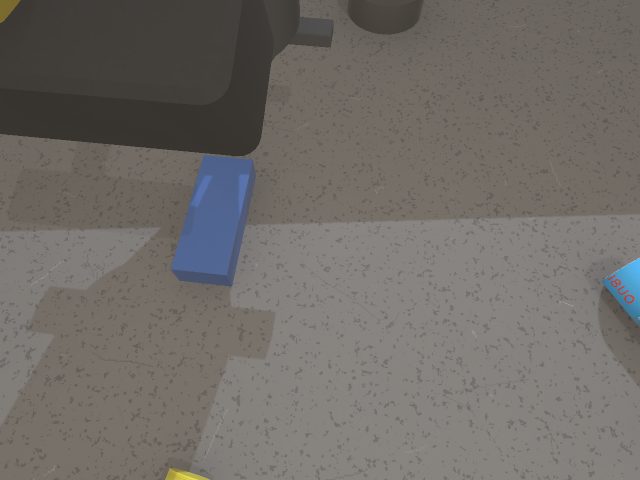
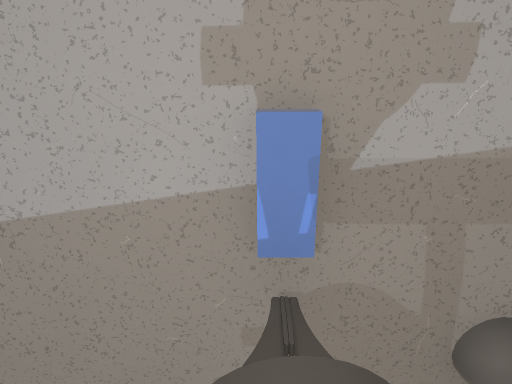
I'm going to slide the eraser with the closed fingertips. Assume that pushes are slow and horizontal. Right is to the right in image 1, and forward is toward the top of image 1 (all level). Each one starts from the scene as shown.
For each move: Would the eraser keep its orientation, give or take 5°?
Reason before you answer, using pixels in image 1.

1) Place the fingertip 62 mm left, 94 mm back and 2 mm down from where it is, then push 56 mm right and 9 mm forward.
Center of mass: (217, 218)
Path: (79, 292) to (211, 274)
Looking along the push, its line passes 27 mm right of the center of mass.
Pushing on the right turns it counterclockwise.
Answer: No

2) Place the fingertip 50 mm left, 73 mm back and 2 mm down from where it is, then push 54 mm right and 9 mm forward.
Center of mass: (217, 218)
Path: (116, 249) to (238, 231)
Looking along the push, its line passes 8 mm right of the center of mass.
Pushing on the right turns it counterclockwise.
Answer: No

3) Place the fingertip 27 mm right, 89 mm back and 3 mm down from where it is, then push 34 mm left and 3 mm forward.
Center of mass: (217, 218)
Path: (286, 282) to (209, 277)
Looking along the push, its line passes 29 mm left of the center of mass.
Pushing on the left turns it clockwise.
Answer: No

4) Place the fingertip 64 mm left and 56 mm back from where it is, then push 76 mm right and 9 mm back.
Center of mass: (217, 218)
Path: (93, 214) to (256, 231)
Looking along the push, its line passes 5 mm right of the center of mass.
Pushing on the right turns it counterclockwise.
Answer: No

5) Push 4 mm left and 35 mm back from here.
Center of mass: (217, 218)
Path: (240, 121) to (226, 176)
The line of the push goes through the center of mass.
That leaves almost no lever to turn it.
Answer: Yes

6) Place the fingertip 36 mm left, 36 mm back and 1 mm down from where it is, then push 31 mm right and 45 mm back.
Center of mass: (217, 218)
Path: (161, 178) to (215, 263)
Looking along the push, its line passes 12 mm right of the center of mass.
Pushing on the right turns it counterclockwise.
Answer: No
